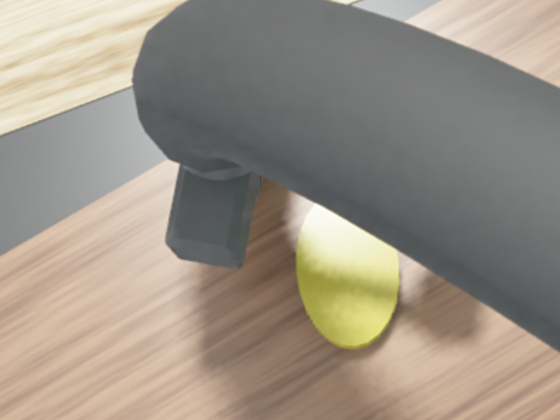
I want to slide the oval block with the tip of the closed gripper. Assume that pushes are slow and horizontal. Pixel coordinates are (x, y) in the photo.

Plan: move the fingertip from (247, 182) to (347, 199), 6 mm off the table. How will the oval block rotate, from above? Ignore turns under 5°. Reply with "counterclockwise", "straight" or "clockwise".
clockwise

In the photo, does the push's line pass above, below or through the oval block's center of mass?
Above it
